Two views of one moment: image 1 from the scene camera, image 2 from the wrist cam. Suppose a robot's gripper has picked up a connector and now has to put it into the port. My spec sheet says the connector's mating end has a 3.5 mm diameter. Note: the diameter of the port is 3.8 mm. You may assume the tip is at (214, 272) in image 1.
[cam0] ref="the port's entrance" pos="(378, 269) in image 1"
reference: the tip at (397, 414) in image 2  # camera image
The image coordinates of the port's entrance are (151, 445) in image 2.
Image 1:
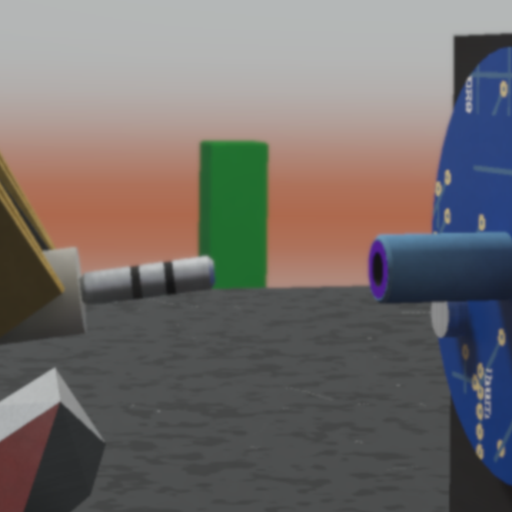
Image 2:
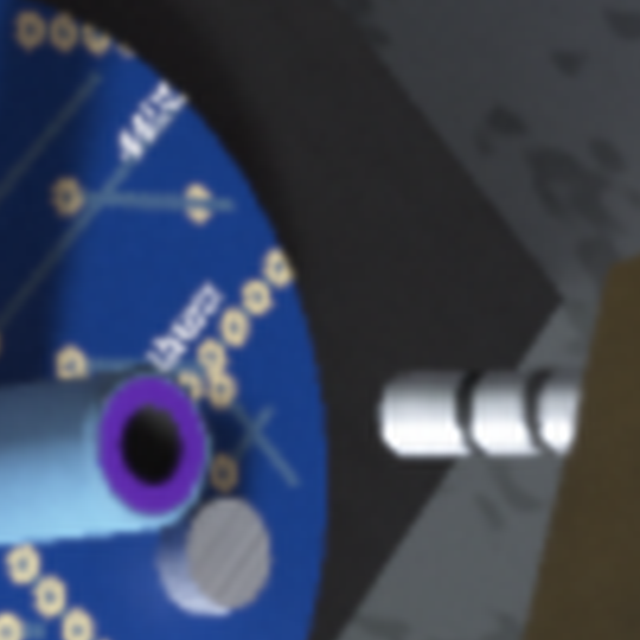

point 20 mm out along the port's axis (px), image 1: (199, 274)
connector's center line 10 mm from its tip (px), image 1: (119, 284)
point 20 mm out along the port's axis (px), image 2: (422, 408)
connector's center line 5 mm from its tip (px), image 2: (491, 412)
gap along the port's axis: 18.4 mm
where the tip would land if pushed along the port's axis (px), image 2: (149, 447)
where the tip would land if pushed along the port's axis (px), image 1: (378, 267)

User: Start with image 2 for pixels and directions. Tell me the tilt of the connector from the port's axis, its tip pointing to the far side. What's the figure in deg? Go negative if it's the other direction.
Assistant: -14

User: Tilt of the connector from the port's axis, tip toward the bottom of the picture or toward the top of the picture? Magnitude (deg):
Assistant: 5° up

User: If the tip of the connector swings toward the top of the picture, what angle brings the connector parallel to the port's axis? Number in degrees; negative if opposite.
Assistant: -5

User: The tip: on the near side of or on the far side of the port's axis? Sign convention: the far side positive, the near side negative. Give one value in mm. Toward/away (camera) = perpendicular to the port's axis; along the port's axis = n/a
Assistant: -0.1
